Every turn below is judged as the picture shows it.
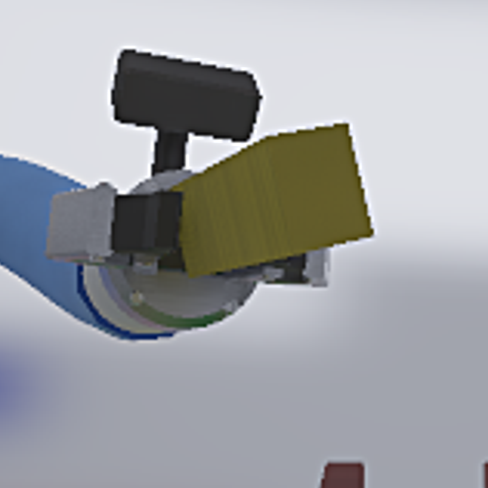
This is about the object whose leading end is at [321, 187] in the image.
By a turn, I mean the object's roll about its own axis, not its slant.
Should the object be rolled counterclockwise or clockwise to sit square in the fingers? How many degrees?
19.0° clockwise

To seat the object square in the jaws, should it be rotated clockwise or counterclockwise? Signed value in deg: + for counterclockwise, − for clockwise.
-19.0

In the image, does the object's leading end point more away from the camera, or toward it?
toward
